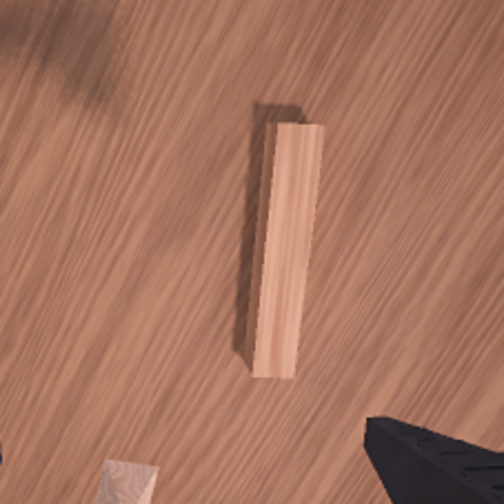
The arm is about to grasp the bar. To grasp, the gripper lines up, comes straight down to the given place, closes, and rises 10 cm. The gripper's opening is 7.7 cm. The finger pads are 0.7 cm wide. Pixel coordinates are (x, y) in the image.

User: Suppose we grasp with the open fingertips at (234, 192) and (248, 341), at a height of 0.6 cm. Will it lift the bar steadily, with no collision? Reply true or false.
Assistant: false
